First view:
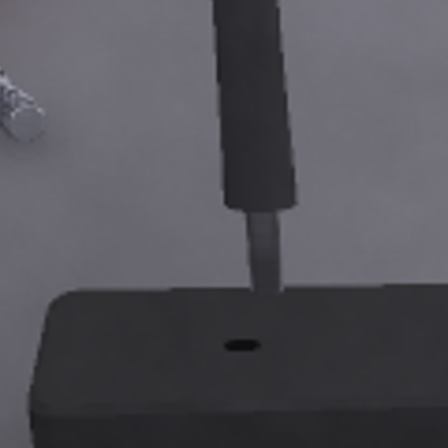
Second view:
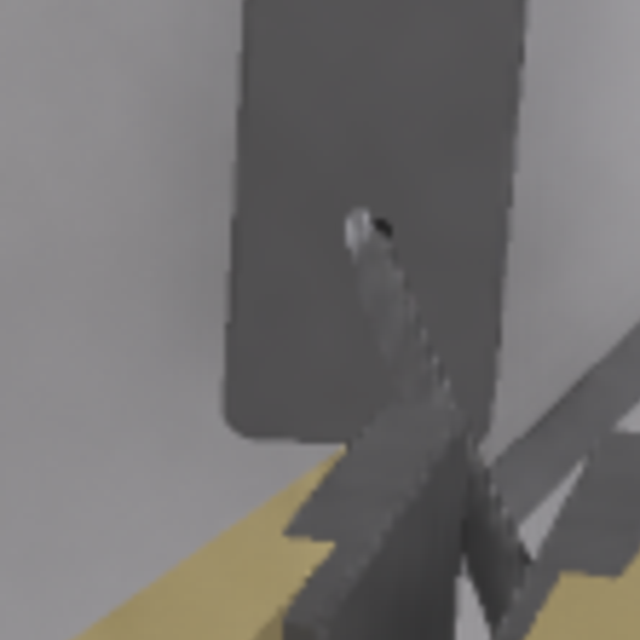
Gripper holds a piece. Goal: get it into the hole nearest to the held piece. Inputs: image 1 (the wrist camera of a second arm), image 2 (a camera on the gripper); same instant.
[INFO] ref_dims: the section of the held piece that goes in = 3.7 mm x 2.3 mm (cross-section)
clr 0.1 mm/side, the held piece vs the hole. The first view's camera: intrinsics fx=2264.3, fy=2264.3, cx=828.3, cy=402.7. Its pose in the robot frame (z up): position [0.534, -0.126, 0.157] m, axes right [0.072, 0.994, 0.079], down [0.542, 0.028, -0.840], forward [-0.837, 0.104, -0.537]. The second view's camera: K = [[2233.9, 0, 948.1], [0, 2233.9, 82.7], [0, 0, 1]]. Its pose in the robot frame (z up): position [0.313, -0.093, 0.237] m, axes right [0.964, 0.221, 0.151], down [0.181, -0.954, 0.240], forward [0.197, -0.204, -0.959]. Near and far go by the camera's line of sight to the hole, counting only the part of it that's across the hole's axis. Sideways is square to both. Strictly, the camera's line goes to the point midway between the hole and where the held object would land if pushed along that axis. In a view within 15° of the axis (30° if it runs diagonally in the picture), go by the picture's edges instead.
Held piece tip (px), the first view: (267, 289)
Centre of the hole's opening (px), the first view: (242, 344)
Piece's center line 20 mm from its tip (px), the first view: (257, 155)
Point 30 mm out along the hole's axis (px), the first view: (225, 110)
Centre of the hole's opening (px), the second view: (377, 238)
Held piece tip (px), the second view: (357, 227)
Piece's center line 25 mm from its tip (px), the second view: (393, 315)
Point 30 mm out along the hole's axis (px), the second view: (345, 343)
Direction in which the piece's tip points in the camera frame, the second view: [-0.36, -0.25, 0.90]
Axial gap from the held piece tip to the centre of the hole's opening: 6.5 mm
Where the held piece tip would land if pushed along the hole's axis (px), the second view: (364, 208)
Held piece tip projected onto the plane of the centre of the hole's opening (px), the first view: (270, 337)
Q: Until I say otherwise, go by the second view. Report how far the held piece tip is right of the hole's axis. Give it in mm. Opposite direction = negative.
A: -2.2
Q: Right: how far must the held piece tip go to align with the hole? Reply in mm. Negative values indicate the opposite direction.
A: 2.2
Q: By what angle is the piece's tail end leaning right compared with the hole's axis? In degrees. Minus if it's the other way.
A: 12
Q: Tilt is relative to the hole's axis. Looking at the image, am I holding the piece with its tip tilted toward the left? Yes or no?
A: Yes
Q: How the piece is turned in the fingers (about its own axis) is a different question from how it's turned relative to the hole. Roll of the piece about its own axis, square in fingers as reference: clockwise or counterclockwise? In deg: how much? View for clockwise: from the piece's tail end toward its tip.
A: Can't tell exactly from this view: probably between 13 degrees clockwise and 23 degrees counterclockwise. I'd look again from closer, or from another side.
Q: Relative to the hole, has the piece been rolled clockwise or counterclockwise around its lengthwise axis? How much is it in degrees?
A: Hard to tell from this view: probably between 4 degrees clockwise and 32 degrees counterclockwise. A closer look or another angle would help.
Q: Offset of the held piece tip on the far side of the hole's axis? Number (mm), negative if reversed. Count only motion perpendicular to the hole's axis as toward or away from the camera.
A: -2.7
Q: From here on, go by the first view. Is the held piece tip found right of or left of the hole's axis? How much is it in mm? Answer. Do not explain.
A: 3.3 mm right
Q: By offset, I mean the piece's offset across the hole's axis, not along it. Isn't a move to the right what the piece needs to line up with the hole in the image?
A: No
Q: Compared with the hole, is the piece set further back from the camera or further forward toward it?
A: Further back
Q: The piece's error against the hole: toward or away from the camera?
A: Away
